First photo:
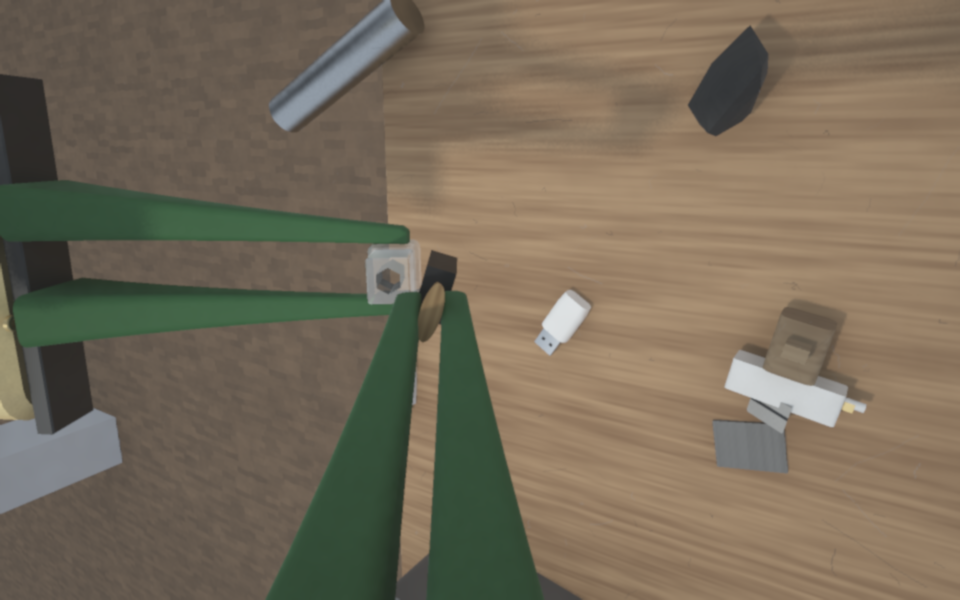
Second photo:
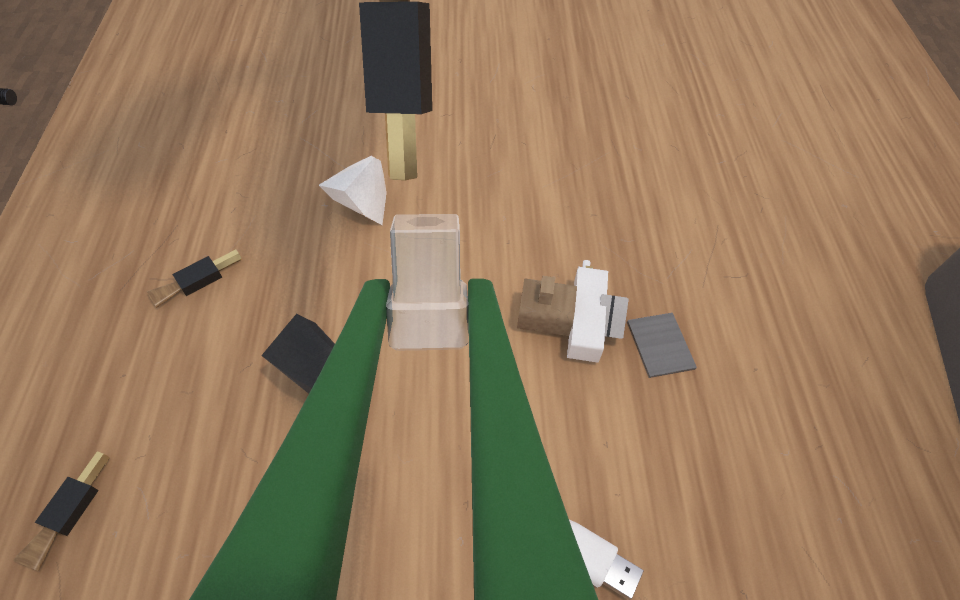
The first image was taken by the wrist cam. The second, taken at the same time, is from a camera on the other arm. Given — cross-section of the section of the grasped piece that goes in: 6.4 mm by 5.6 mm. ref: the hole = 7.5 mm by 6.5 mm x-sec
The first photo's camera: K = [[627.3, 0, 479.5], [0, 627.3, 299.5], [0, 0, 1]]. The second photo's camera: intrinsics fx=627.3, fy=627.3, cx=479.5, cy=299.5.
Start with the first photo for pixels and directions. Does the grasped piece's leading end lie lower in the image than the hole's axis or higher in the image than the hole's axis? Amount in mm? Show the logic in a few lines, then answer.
Tip at (439, 266), hole at (388, 281)
Gap along the axis ≈ 5.5 mm
Pushed straight in, it lands at (440, 262)
Its miss has a component of 18.8 px up in the image
Scale that way ≈ 3.65 px/mm
Offset = 18.8 / 3.65 = 5.2 mm
Final answer: 5.2 mm higher
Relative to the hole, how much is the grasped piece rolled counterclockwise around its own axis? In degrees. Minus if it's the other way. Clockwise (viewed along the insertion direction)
-18
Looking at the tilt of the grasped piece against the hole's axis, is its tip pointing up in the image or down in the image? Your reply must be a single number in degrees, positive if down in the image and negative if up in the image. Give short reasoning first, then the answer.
Tip at (439, 266)
30 mm back along its center line: (434, 292)
If it were straight, that would be at (434, 292)
The difference has a component of 0.0 px up in the image
At about 4.56 px/mm, that's 0.0 / 4.56 = 0.0 mm
Its back end leans asin(0.0 / 30) = 0° that way
Final answer: 0
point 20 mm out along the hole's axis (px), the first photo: (378, 299)
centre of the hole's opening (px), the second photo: (425, 221)
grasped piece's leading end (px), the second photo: (402, 177)
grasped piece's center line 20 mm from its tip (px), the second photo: (398, 74)
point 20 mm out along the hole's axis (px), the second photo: (421, 111)
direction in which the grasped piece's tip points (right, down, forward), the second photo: [0.00, 0.92, 0.38]
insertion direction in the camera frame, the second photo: [0.00, 0.92, 0.38]
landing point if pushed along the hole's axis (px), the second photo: (404, 203)
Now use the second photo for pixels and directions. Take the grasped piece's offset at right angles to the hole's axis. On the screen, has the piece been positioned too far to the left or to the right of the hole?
It has been positioned too far to the left.
